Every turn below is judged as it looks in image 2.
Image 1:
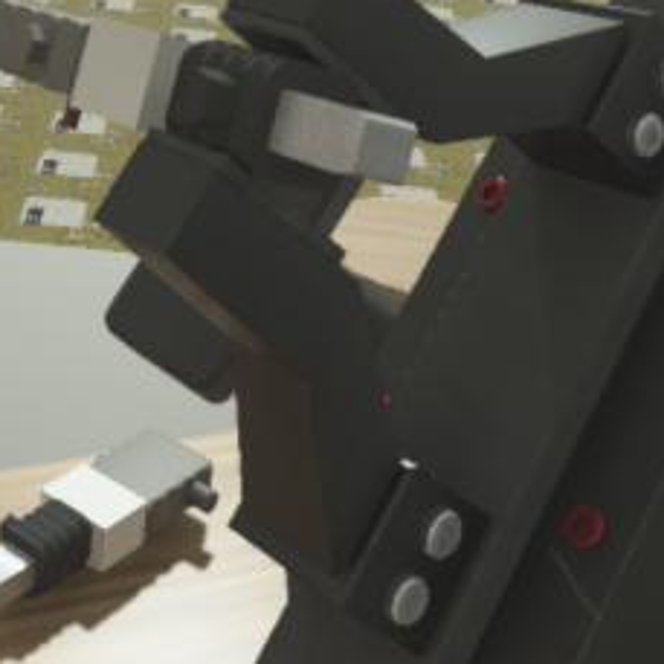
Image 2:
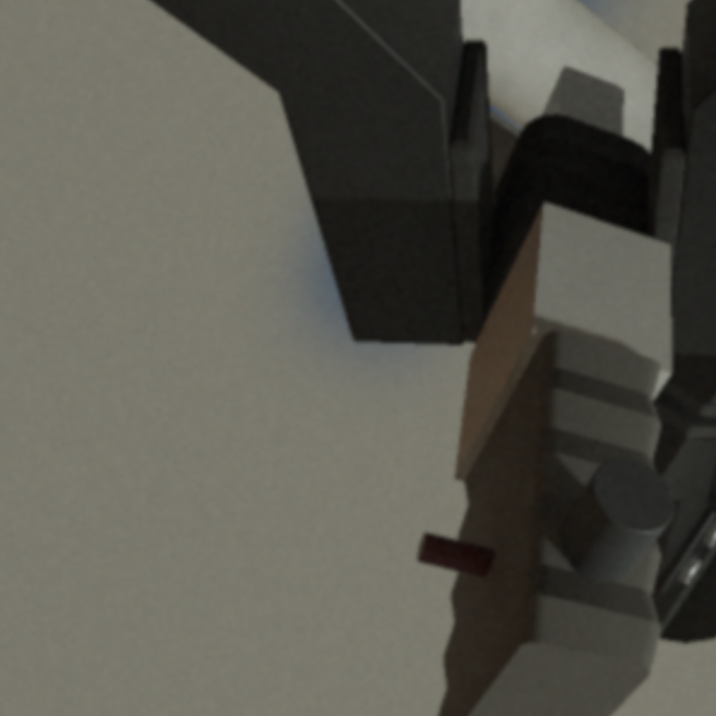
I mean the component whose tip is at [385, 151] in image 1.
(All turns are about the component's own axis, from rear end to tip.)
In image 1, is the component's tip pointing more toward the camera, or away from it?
toward
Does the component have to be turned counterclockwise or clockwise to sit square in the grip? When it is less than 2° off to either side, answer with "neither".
counterclockwise
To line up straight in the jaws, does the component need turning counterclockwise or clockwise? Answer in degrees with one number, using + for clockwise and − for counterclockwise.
-20
